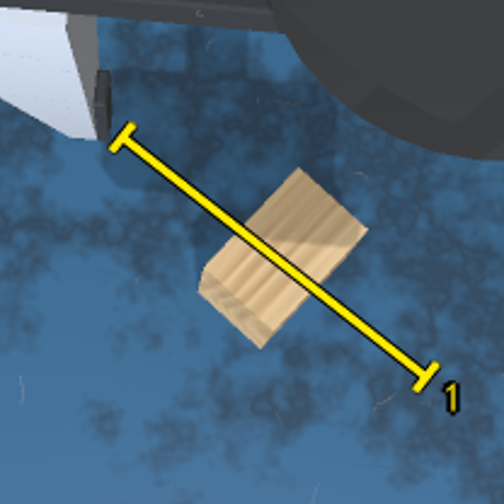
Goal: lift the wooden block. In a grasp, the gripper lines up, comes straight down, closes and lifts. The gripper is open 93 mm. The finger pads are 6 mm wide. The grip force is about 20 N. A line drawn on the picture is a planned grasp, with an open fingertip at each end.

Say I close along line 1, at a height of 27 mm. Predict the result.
It's held firmly, and lifts cleanly.
